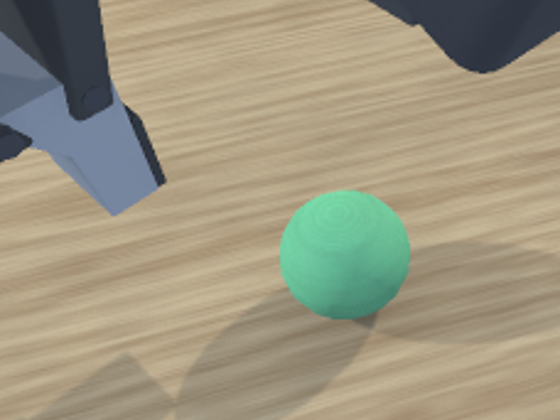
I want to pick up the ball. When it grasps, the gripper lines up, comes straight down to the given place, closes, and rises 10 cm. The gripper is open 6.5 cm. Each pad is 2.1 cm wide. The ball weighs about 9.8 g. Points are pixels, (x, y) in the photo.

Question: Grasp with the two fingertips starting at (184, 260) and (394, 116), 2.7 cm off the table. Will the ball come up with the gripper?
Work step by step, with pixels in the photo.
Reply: Way in: clear.
The fingers overlap it by 0.2 cm from their tips.
They meet a corner or a slope.
That's too steep for friction to hold.
Answer: No.
